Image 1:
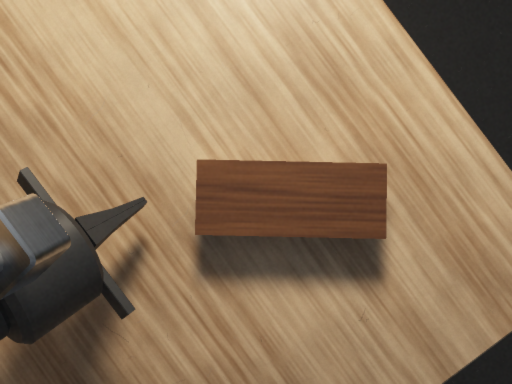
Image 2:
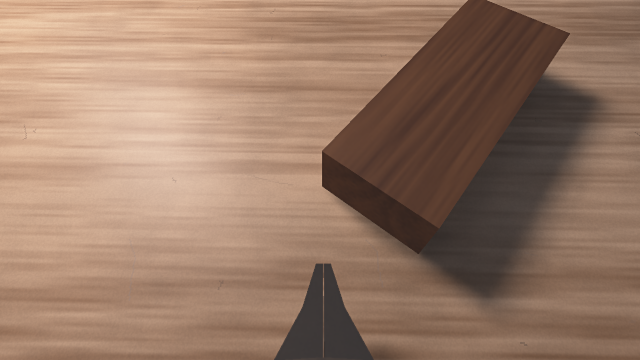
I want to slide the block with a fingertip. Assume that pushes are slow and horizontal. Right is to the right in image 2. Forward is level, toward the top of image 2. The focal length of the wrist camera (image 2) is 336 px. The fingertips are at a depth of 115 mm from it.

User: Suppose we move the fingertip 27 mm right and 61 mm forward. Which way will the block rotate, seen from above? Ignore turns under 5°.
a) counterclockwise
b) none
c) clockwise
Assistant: c

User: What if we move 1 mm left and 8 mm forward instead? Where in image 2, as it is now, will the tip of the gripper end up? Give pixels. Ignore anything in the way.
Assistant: (321, 250)

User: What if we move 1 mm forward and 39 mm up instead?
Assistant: (323, 230)

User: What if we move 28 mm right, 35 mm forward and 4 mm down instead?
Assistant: (393, 189)
